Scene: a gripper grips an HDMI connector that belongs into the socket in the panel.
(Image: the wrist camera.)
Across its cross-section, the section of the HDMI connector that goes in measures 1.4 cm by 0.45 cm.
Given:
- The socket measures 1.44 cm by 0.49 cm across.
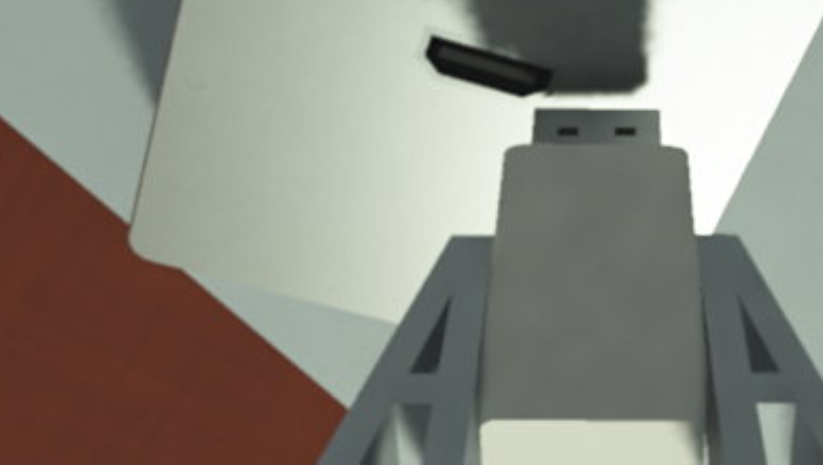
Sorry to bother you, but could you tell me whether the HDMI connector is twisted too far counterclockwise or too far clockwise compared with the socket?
Counterclockwise
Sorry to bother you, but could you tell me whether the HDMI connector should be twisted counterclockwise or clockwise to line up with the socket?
Clockwise
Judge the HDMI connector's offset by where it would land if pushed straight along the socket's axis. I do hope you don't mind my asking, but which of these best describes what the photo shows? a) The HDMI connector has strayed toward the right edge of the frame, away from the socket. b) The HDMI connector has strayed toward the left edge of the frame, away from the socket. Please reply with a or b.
a
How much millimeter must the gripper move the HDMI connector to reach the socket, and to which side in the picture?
13 mm to the left
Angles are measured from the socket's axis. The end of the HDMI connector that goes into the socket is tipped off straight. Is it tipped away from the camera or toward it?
toward
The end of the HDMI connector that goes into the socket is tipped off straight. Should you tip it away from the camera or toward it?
away
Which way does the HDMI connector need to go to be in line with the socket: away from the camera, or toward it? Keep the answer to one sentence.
It needs to go toward the camera.
